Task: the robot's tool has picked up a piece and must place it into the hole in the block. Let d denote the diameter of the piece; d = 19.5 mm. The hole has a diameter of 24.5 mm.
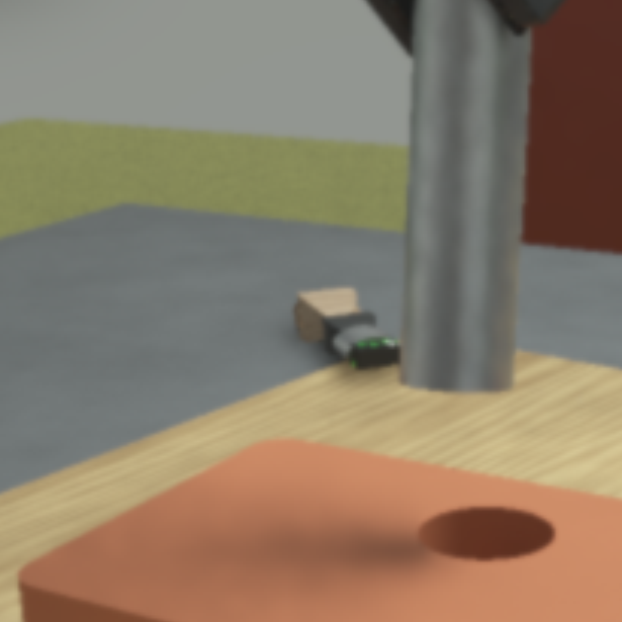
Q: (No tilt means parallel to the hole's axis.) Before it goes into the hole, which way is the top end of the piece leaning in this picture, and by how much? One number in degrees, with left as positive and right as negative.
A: -3°
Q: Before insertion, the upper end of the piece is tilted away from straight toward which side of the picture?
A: Right
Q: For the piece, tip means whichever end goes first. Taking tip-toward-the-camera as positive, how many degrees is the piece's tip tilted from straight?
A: 10 degrees
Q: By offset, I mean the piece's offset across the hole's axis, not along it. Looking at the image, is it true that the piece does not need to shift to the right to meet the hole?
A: No
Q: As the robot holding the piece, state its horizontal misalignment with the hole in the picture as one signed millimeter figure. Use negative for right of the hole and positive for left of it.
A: +4.9 mm
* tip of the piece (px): (456, 384)
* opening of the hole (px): (486, 532)
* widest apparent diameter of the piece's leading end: 114 px
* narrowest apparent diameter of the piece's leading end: 16 px
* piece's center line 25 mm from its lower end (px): (462, 237)
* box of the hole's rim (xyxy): [418, 506, 555, 560]
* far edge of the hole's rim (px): (485, 506)
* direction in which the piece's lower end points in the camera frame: [-0.04, 0.99, 0.12]
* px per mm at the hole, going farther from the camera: 2.2
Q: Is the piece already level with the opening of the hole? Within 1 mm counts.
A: no
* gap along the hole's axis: 28.7 mm
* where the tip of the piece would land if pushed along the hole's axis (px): (458, 540)
